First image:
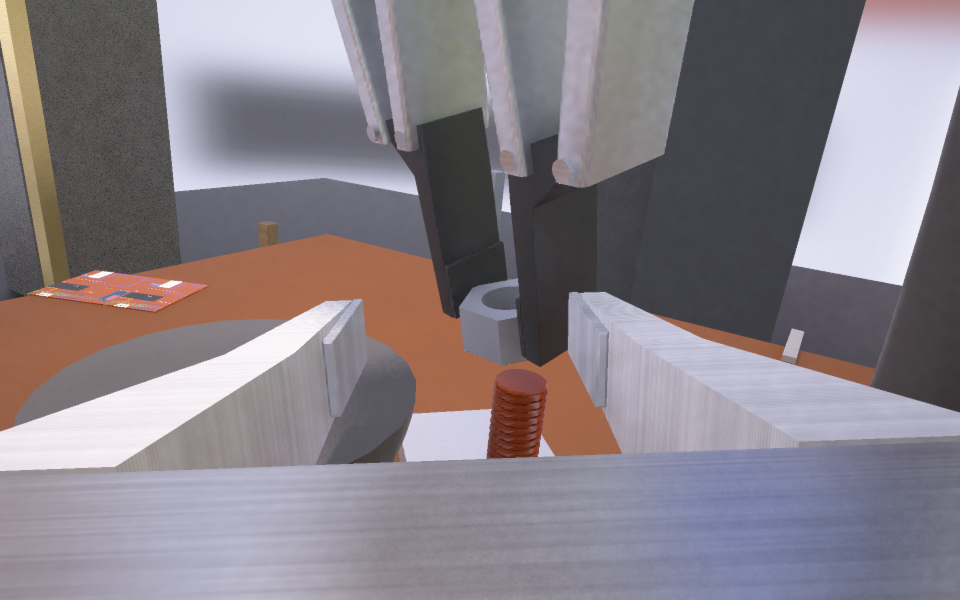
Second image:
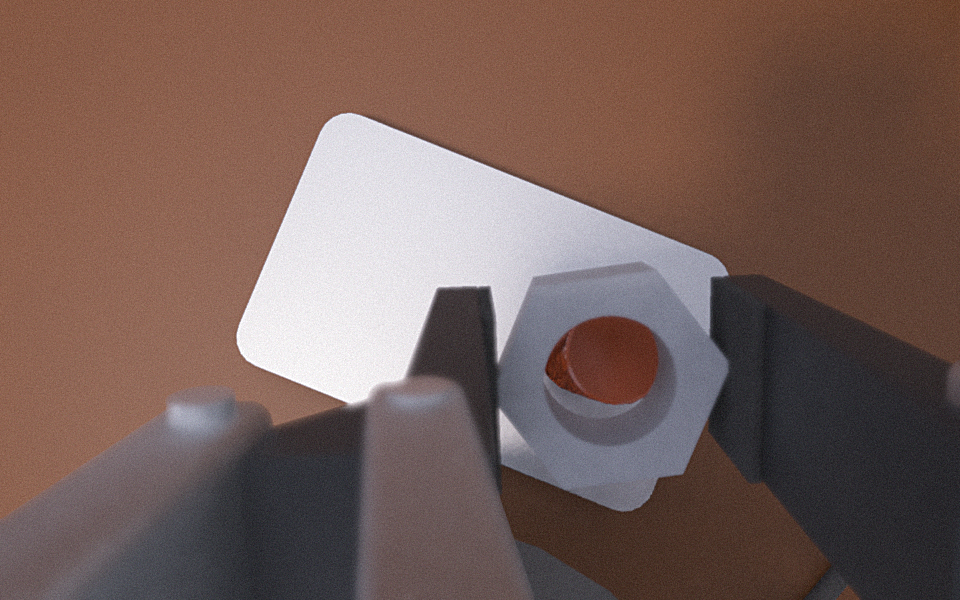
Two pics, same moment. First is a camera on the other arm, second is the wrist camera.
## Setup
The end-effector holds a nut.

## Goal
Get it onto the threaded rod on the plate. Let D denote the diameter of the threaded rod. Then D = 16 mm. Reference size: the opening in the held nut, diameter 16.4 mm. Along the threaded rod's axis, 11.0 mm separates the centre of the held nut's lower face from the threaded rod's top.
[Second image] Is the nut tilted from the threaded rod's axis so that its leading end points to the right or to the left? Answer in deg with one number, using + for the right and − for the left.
+3
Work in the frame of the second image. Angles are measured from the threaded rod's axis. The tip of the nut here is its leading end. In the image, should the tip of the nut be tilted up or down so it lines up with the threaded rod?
down
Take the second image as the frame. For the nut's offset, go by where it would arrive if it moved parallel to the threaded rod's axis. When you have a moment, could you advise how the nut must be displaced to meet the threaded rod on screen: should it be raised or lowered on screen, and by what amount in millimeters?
Raised, 1.0 mm
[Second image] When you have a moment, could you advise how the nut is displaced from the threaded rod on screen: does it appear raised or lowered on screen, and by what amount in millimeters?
Lowered, 1.0 mm
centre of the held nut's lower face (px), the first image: (513, 340)
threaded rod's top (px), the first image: (521, 380)
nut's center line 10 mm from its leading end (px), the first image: (511, 309)
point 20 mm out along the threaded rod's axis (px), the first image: (529, 316)
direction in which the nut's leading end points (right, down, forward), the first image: [0.09, 0.91, 0.40]
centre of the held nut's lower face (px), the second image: (598, 360)
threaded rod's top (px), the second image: (616, 353)
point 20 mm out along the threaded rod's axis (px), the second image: (642, 353)
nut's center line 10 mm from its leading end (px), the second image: (606, 375)
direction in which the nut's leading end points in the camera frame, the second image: [0.03, -0.11, 0.99]
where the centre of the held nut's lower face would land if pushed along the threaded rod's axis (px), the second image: (588, 360)
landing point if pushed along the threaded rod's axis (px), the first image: (509, 374)
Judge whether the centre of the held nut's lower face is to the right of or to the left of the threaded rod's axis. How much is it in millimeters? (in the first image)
left, 3.7 mm
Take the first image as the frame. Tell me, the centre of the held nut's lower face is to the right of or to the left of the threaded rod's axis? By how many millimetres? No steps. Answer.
left, 3.7 mm
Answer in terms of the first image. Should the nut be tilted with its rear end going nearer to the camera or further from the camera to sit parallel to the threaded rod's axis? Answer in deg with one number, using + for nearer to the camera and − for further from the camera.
-5
